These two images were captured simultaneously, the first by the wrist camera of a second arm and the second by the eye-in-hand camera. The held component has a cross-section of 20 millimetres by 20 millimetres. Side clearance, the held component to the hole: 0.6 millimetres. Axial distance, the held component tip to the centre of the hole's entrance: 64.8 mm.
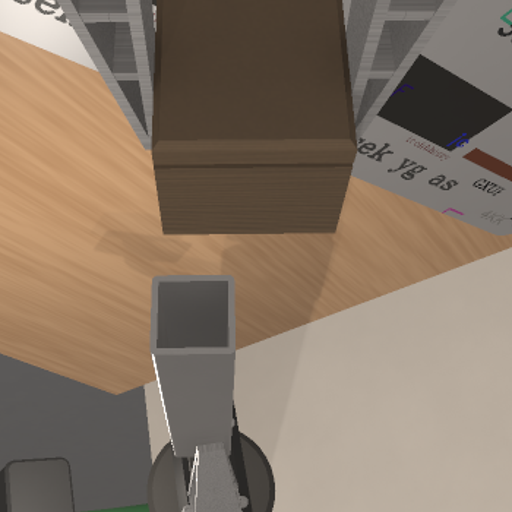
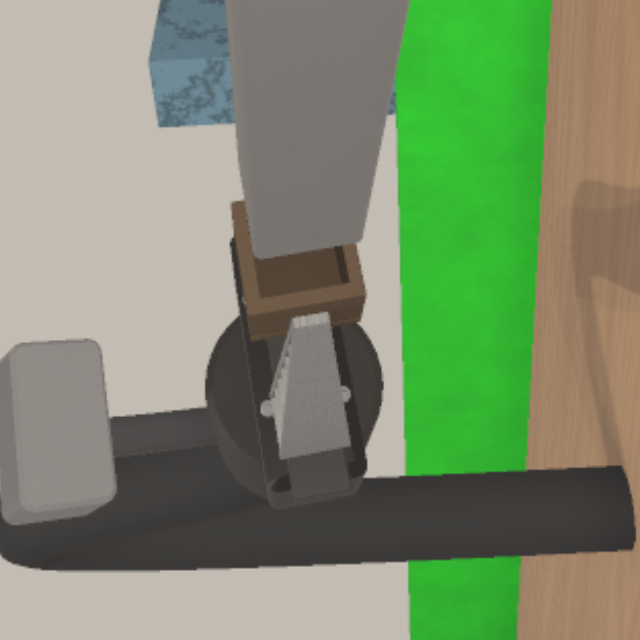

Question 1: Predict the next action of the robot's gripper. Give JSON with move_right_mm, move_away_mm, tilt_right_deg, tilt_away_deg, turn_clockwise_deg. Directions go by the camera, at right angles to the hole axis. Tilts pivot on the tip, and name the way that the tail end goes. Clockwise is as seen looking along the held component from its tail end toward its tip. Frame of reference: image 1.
{"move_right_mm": 11.3, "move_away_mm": 2.2, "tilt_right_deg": 0, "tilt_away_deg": 0, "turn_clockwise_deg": 0}

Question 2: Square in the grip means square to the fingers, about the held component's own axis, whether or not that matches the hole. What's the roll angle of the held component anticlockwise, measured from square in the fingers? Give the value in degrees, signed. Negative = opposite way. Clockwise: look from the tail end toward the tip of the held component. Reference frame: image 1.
+9
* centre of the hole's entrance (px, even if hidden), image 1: (247, 161)
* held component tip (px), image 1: (192, 313)
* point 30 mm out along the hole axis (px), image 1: (243, 239)
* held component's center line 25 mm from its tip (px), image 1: (195, 347)
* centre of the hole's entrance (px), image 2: (297, 247)
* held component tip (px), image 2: (299, 198)
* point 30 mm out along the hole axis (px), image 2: (298, 203)
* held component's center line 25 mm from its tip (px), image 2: (302, 145)
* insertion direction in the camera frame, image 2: [-0.03, 0.48, 0.88]
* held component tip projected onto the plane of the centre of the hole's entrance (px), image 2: (296, 295)
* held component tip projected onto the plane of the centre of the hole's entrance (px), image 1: (180, 174)

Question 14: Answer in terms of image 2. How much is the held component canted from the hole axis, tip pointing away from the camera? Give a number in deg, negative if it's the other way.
0
